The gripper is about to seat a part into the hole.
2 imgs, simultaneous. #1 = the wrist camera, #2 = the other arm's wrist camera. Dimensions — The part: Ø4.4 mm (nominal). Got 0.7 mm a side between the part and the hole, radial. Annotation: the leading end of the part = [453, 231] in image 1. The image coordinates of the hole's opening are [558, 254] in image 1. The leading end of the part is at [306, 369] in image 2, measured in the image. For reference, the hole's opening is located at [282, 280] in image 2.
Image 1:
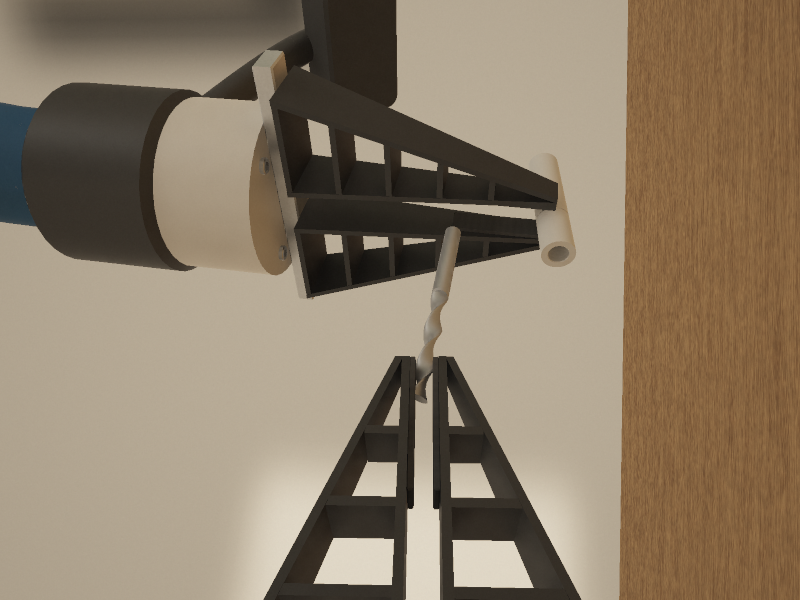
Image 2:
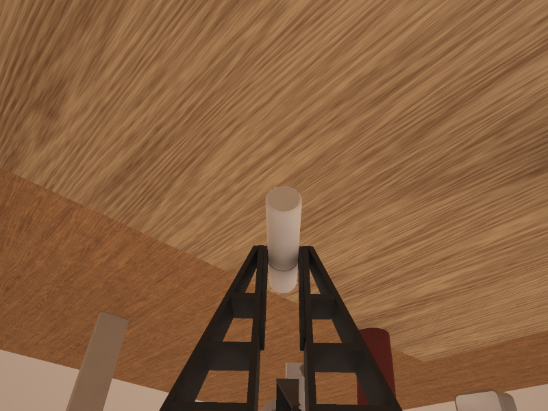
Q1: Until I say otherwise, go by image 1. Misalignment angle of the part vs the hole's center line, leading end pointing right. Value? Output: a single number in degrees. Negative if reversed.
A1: 6.2
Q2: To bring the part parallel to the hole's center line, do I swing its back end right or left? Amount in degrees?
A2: 6.2 deg right
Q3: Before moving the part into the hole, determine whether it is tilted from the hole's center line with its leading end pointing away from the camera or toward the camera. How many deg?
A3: 2.6 deg away
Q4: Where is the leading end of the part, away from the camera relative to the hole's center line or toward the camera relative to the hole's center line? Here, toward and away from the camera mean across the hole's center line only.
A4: Toward
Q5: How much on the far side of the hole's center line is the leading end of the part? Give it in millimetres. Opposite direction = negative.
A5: -12.3
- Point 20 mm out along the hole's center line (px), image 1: [567, 304]
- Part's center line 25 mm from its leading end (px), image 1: [440, 291]
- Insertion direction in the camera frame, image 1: [0.07, -0.70, 0.71]
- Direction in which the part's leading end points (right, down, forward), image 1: [0.18, -0.67, 0.72]
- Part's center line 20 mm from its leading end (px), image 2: [305, 393]
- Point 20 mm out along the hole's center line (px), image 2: [282, 304]
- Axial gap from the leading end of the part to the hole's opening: 0.4 mm
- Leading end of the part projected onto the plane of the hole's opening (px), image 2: [306, 369]
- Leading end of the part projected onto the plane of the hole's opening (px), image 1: [453, 230]
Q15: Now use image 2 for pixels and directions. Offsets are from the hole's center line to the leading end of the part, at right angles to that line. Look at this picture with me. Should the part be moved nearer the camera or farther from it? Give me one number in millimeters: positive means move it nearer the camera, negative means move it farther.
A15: -29.9 mm
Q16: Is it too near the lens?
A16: Yes
